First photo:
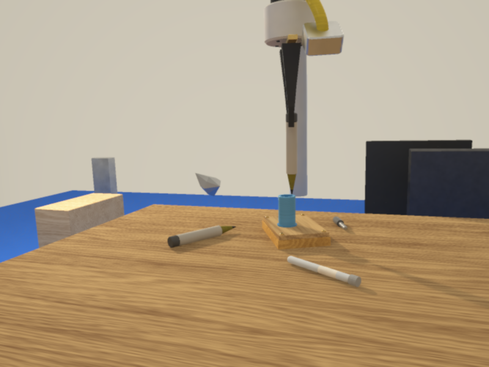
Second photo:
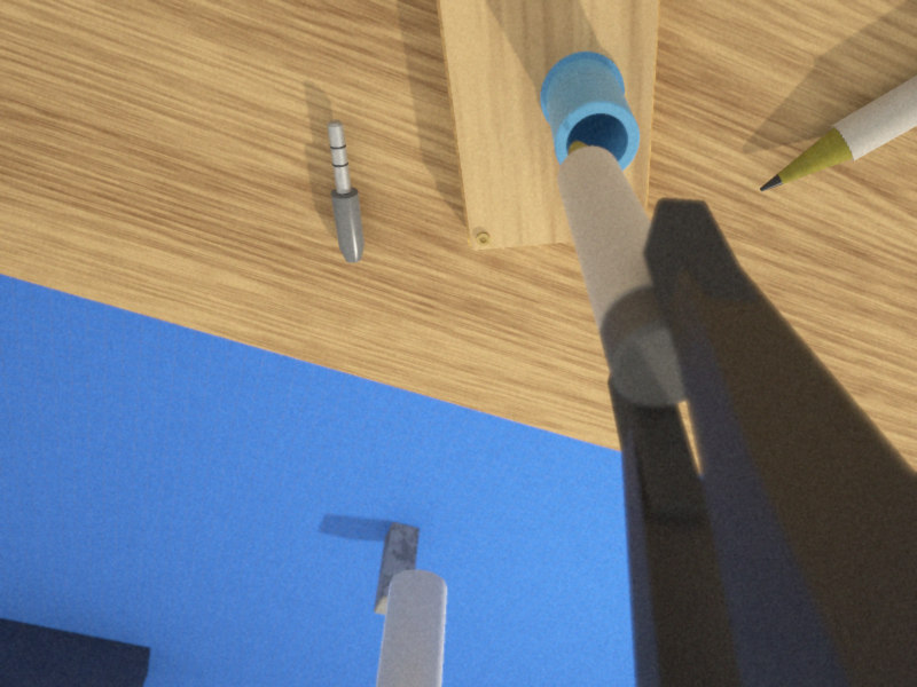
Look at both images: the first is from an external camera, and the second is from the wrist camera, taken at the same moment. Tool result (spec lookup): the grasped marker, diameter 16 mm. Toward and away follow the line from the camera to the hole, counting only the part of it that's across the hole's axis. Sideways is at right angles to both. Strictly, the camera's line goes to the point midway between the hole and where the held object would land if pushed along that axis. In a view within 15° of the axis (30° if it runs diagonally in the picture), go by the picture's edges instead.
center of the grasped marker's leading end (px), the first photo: [291, 194]
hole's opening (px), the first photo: [286, 195]
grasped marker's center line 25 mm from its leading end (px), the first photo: [291, 177]
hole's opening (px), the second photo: [597, 143]
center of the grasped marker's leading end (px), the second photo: [574, 141]
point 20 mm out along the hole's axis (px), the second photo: [605, 171]
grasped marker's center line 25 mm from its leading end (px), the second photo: [584, 168]
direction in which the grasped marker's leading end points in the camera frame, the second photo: [0.03, -0.54, 0.84]
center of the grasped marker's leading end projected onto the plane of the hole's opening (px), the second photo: [573, 139]
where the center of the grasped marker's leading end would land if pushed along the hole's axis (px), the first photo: [291, 195]
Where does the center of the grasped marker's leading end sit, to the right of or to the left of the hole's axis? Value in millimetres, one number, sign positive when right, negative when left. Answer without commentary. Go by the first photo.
7.3
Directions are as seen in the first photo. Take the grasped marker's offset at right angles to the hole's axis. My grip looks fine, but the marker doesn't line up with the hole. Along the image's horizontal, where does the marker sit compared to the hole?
To the right of it.
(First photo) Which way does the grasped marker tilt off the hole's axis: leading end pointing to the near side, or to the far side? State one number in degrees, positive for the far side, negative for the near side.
6
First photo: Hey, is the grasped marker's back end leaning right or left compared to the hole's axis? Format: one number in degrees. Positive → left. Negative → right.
0
